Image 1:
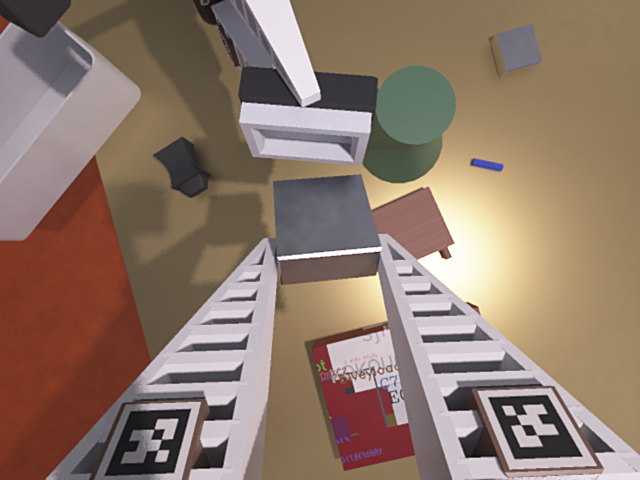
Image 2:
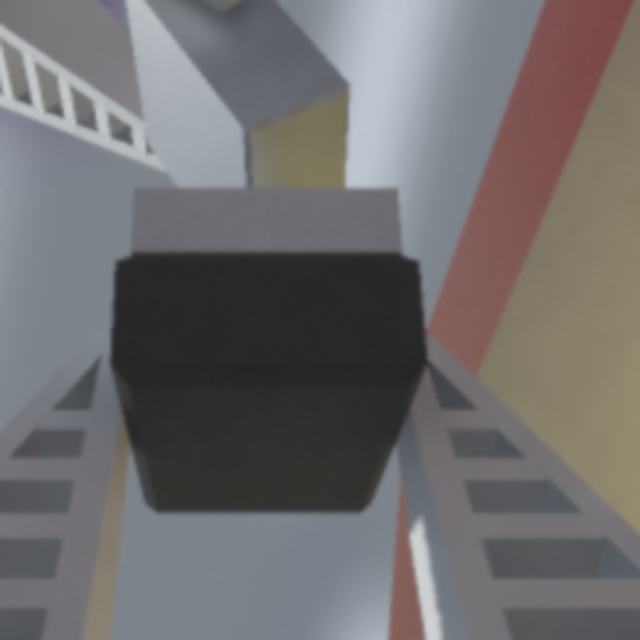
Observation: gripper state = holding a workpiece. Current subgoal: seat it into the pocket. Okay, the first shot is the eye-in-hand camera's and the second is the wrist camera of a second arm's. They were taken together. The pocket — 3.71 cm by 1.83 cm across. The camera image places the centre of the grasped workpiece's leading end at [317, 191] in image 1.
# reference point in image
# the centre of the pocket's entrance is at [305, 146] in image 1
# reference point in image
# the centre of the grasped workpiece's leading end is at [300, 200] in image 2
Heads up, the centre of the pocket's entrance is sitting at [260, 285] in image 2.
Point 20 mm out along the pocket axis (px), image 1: [301, 192]
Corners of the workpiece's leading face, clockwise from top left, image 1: [274, 181], [359, 174], [356, 201], [278, 207]
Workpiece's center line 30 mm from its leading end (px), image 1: [326, 247]
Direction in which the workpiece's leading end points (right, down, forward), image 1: [-0.11, -0.76, 0.64]
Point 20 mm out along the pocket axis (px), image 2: [259, 157]
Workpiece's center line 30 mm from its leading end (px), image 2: [205, 78]
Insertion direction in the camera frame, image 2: [0.00, 0.90, -0.43]
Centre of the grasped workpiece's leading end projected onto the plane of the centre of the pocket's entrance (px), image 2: [303, 306]
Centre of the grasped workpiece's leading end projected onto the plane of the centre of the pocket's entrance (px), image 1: [321, 153]

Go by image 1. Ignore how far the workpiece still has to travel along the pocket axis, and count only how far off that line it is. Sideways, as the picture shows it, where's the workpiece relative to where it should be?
Too far right

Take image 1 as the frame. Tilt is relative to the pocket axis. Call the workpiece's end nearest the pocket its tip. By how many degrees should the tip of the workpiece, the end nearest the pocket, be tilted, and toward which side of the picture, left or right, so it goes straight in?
9° to the right

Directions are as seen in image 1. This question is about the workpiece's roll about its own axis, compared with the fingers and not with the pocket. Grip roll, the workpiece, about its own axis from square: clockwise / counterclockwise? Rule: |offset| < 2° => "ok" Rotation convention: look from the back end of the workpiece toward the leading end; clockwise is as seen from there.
ok

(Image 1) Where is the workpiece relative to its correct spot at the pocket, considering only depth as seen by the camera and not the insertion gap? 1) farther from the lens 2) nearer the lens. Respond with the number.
1

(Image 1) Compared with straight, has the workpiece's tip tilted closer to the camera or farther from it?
Farther from the camera.

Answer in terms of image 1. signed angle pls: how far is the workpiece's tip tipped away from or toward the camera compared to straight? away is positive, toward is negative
+29°

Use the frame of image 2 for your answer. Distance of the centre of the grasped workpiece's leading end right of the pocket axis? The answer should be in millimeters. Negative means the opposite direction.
+5.6
